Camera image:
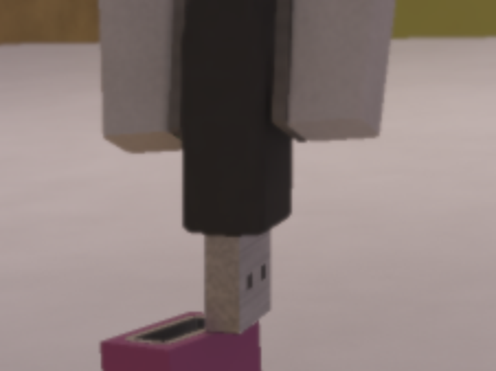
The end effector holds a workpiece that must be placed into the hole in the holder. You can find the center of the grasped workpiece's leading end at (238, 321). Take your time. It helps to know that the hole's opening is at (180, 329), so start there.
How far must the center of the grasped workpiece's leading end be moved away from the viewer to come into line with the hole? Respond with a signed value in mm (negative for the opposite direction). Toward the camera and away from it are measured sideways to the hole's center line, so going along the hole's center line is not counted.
-1
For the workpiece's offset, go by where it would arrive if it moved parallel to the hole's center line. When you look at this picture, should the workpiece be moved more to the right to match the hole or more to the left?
left
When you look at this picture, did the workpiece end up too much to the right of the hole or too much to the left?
right
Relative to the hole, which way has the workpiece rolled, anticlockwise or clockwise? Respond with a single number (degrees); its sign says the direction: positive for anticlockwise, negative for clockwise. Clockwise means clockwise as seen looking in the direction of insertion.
17.2
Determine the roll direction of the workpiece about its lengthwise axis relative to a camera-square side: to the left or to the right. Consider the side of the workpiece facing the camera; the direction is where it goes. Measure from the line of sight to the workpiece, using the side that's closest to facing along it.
Left
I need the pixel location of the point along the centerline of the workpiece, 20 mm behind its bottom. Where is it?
(237, 157)
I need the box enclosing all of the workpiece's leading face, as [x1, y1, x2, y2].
[203, 309, 271, 335]
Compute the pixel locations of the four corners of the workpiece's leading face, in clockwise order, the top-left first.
(203, 332), (236, 309), (271, 311), (240, 335)
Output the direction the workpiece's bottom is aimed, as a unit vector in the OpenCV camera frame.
[0.05, 0.96, 0.28]
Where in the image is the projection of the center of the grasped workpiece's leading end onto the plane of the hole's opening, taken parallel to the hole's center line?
(238, 324)
